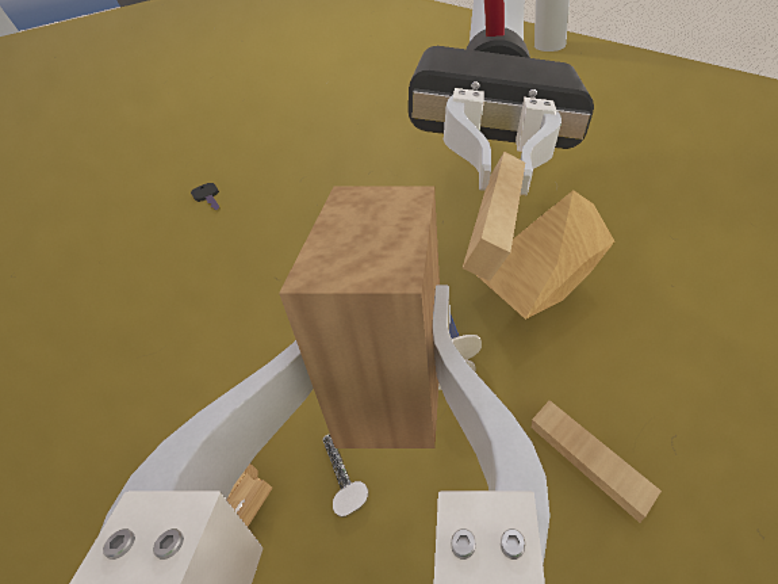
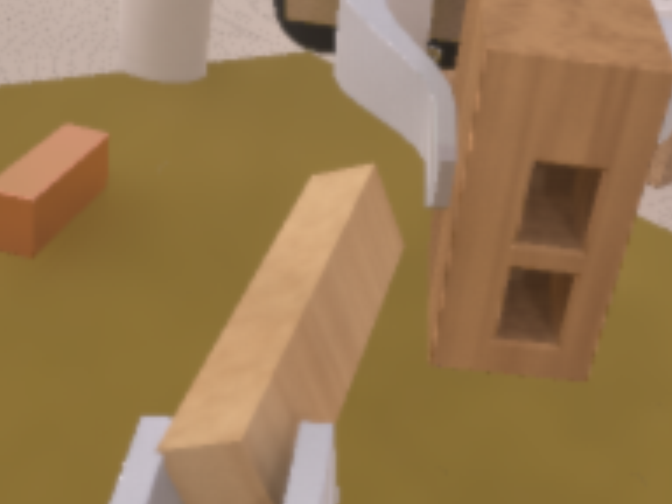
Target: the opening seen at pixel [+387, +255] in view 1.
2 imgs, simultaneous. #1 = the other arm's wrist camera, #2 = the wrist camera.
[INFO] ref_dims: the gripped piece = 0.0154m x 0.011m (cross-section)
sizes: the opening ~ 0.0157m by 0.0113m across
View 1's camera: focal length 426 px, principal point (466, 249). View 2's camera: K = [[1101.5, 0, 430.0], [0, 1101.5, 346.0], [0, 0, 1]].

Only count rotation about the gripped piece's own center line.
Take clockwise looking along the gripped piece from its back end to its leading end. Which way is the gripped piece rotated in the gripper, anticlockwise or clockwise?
anticlockwise

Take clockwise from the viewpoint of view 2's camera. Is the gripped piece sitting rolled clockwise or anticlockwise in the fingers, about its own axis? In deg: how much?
18 degrees anticlockwise

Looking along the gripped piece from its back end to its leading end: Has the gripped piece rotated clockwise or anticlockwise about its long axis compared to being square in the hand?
anticlockwise
